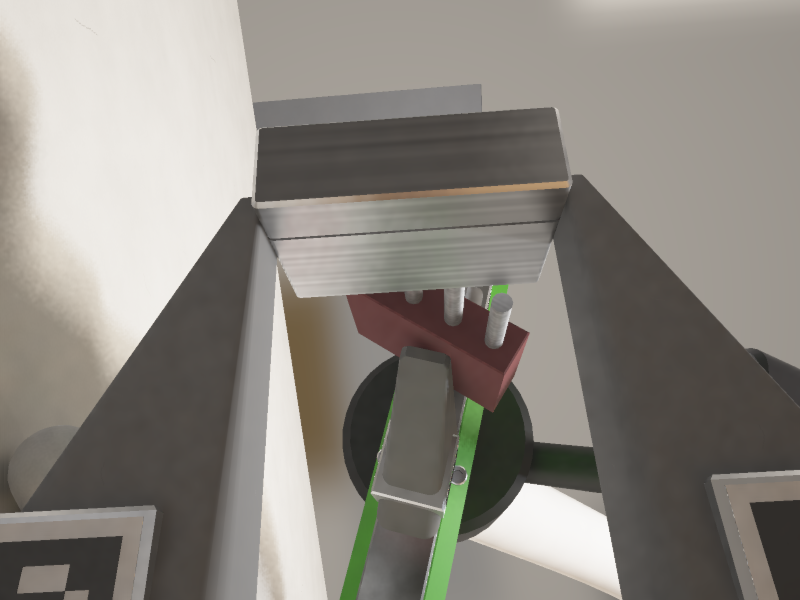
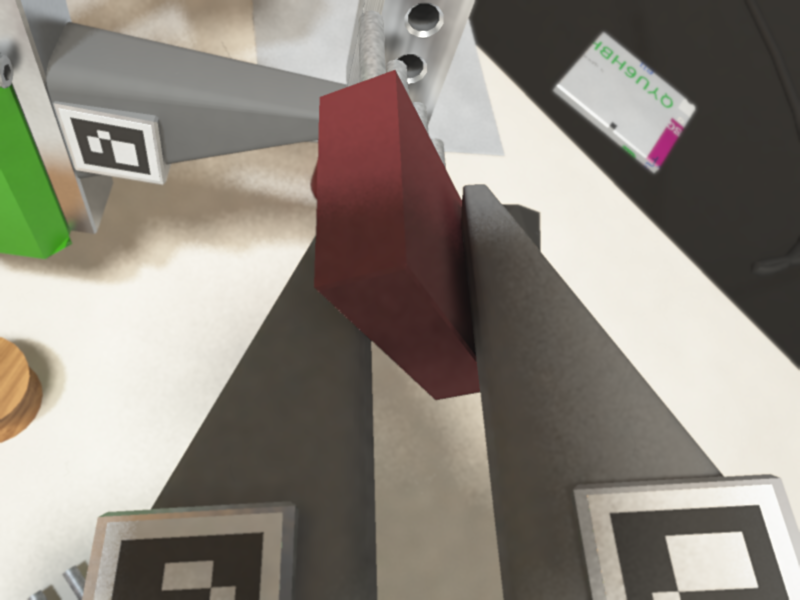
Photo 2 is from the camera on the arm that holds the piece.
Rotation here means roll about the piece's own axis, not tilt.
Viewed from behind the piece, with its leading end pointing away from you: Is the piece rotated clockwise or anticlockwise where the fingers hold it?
anticlockwise

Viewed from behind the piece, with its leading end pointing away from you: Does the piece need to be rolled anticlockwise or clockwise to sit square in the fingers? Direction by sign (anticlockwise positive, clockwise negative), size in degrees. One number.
-19

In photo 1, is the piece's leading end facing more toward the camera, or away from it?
toward

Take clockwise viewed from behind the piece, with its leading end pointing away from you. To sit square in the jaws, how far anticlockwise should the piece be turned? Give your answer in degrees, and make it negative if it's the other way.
-19

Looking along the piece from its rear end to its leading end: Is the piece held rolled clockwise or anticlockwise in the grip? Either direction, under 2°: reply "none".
anticlockwise

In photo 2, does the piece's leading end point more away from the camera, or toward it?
away
